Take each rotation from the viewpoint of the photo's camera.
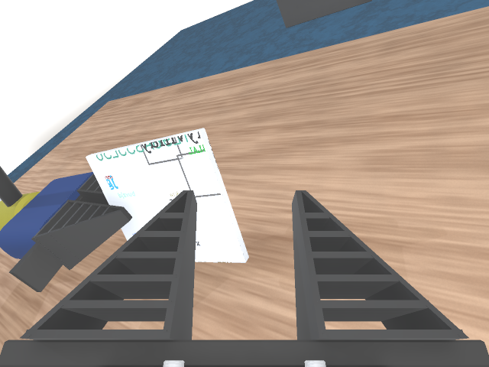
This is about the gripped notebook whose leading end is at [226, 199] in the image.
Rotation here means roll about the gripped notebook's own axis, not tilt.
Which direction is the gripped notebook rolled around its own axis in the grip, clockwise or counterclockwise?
Clockwise
